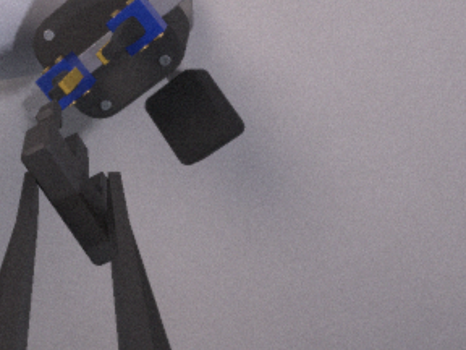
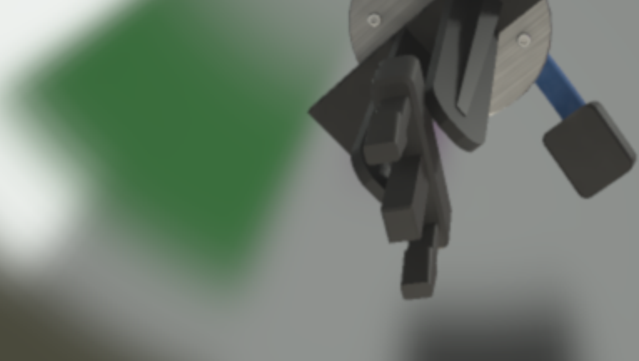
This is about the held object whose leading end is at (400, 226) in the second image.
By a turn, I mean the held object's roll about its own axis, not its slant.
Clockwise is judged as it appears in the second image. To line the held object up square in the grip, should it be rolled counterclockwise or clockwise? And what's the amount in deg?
counterclockwise, 30°
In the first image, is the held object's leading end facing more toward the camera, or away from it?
away
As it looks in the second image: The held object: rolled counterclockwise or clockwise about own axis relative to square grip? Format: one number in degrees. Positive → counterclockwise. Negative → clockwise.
-30
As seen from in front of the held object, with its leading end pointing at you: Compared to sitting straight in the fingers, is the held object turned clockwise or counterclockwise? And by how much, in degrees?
clockwise, 30°
